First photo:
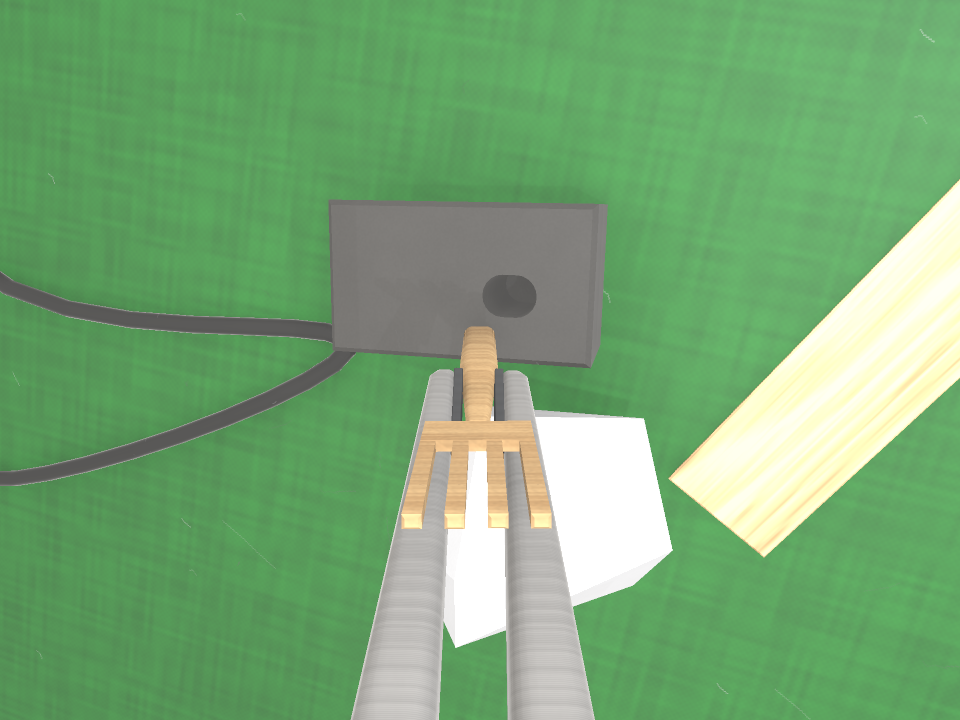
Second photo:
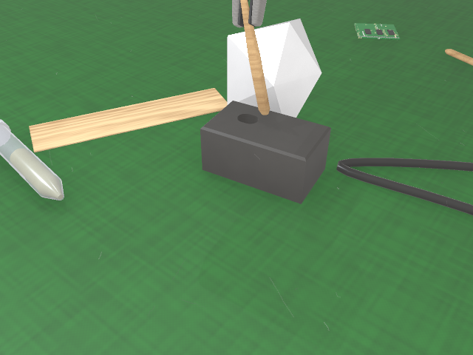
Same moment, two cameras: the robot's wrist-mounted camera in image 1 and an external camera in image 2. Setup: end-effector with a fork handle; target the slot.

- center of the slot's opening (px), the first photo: [509, 296]
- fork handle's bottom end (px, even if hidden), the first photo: [479, 332]
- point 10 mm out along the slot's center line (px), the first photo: [502, 300]
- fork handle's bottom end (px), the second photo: [265, 113]
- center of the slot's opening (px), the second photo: [247, 118]
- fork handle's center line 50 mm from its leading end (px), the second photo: [252, 48]
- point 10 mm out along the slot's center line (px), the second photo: [248, 106]
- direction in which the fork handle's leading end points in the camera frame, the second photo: [0.20, 0.84, 0.51]
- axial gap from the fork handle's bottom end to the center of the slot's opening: 1 mm
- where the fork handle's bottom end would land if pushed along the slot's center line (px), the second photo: [265, 114]
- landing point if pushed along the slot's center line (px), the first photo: [480, 332]
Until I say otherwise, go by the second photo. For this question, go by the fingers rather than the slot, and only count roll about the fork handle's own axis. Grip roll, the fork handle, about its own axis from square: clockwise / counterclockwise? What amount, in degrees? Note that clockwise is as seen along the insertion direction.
counterclockwise, 1.3°
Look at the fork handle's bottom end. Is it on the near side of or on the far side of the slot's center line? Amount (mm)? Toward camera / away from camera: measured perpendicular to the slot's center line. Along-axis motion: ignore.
far side, 6 mm
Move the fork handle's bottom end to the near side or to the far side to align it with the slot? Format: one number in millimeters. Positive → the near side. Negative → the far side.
6
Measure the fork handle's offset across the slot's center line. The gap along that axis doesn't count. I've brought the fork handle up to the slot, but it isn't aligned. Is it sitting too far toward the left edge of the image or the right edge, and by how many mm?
The right edge, 13 mm
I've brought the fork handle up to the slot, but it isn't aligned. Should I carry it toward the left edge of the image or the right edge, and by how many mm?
The left edge, 13 mm
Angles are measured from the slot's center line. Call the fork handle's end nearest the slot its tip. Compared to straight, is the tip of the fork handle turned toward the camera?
Yes
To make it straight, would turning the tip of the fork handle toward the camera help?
No
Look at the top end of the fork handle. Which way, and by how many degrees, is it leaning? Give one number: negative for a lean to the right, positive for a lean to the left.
+12.0°
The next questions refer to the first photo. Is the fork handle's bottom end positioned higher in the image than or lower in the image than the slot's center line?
lower
